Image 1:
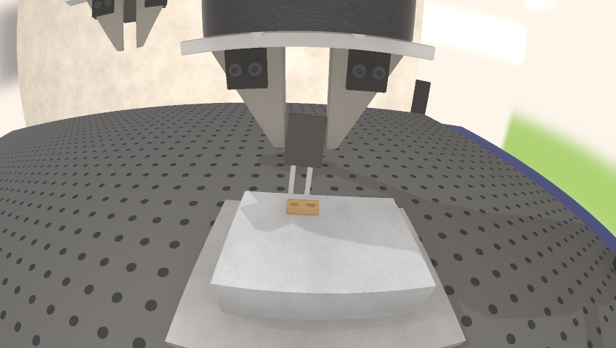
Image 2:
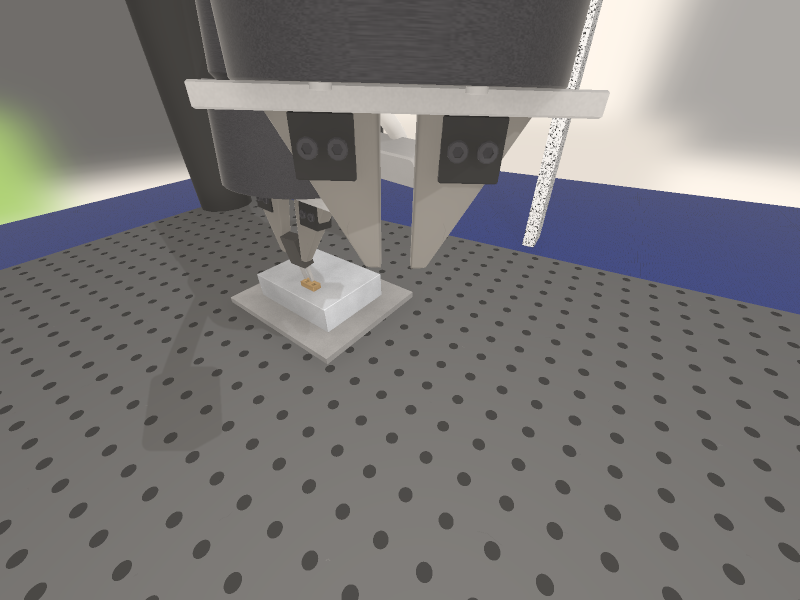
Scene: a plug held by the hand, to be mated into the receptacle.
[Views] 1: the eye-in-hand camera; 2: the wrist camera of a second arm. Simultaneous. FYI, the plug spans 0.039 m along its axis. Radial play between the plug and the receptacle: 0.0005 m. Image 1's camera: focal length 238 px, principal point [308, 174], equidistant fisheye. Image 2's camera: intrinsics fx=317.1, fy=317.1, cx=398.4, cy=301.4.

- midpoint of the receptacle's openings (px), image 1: [302, 203]
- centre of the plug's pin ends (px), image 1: [298, 193]
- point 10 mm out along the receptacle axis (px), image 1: [303, 186]
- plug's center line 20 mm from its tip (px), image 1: [303, 154]
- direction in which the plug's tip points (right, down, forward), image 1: [-0.12, 0.94, 0.33]
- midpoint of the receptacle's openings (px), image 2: [310, 282]
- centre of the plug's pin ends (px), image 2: [309, 279]
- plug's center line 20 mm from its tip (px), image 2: [300, 258]
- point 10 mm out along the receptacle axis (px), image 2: [308, 271]
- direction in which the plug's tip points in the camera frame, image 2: [0.15, 0.75, 0.64]
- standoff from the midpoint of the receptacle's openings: 5 mm
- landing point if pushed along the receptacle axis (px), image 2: [310, 284]
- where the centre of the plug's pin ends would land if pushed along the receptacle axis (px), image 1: [298, 201]

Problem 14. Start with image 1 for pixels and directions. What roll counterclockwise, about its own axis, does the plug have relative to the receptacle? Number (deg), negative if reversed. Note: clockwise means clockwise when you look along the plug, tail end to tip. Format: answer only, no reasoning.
0

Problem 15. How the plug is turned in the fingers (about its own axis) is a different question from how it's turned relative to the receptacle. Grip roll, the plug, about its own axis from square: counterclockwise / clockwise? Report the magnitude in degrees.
1 deg counterclockwise

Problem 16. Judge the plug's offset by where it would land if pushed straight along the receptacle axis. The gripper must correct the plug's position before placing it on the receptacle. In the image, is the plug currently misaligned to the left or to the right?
To the left

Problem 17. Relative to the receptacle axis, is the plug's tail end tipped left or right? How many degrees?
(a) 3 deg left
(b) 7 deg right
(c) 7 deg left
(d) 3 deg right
d

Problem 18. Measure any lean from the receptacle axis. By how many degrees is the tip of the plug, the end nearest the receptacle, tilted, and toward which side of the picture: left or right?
3° to the left

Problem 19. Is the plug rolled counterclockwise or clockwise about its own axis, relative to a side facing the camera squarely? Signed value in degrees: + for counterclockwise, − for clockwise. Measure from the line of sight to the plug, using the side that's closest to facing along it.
2

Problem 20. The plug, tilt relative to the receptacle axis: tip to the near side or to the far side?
near side

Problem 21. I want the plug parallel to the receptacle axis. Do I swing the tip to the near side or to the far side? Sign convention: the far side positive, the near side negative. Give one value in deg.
9

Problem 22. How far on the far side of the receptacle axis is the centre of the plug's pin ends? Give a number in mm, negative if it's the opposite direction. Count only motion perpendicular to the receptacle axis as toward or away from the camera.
2

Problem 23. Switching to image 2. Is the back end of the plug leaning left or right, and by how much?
Left, 9°

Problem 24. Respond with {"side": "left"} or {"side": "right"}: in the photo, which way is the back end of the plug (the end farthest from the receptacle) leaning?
{"side": "left"}
